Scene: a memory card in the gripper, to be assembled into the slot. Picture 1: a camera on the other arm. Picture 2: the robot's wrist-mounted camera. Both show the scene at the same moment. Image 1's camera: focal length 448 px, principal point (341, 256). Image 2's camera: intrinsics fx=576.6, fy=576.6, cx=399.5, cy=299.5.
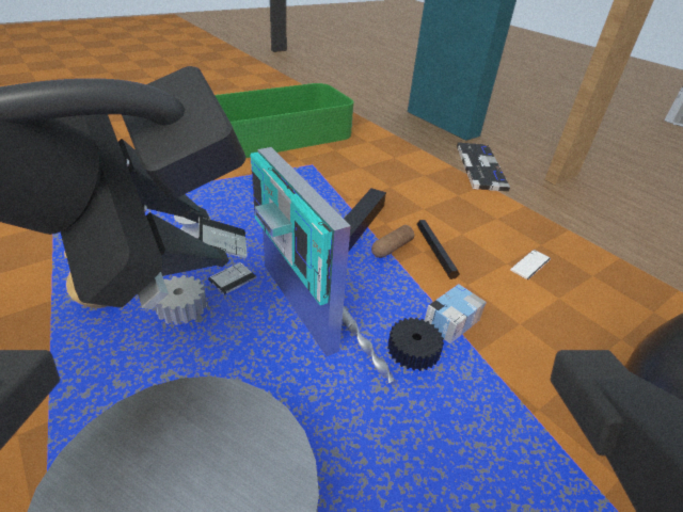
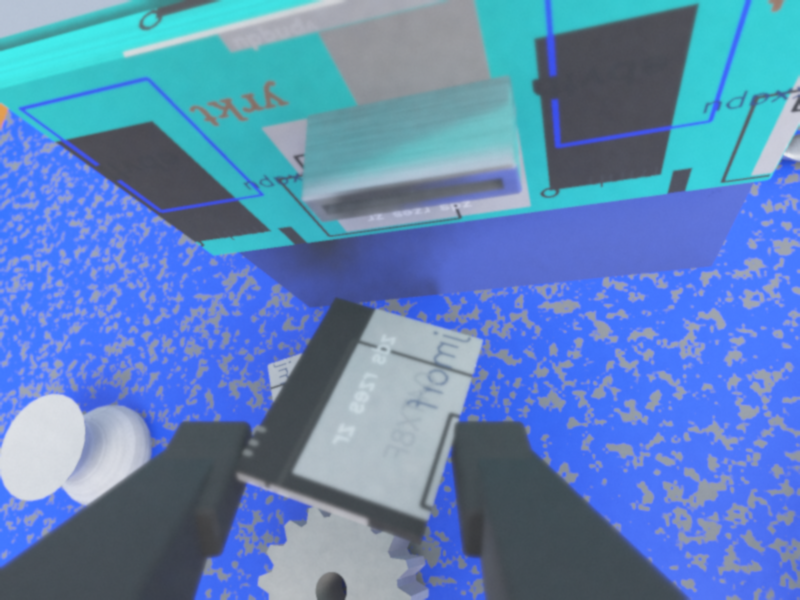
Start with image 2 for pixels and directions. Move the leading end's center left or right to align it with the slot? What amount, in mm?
0 mm

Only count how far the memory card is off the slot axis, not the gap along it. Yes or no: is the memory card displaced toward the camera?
No

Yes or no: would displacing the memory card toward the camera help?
Yes

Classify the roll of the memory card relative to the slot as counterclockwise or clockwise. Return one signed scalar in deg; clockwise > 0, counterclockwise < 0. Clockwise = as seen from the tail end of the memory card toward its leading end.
17

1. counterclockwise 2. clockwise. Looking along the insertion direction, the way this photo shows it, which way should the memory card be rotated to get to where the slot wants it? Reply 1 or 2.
1

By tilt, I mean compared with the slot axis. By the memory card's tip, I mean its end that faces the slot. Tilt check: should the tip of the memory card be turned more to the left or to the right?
left

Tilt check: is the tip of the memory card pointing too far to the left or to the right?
right

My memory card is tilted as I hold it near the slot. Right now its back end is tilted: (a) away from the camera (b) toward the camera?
b

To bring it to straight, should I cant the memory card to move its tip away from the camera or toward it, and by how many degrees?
Tip toward the camera, 25°
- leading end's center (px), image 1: (245, 243)
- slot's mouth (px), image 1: (263, 221)
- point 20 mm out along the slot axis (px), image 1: (233, 229)
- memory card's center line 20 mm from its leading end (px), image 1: (216, 235)
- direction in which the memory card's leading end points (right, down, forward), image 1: [0.81, 0.24, 0.54]
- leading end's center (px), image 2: (407, 321)
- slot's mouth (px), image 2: (410, 197)
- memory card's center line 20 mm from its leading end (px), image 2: (361, 425)
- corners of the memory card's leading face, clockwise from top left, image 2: (336, 296), (483, 338), (480, 347), (336, 305)
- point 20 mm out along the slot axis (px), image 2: (410, 341)
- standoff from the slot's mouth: 11 mm
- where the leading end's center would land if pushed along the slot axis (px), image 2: (407, 256)
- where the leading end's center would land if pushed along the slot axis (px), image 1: (261, 239)

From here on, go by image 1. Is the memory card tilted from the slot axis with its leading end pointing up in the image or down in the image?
down

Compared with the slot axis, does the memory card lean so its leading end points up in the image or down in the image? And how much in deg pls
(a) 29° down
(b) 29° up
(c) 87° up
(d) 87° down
a
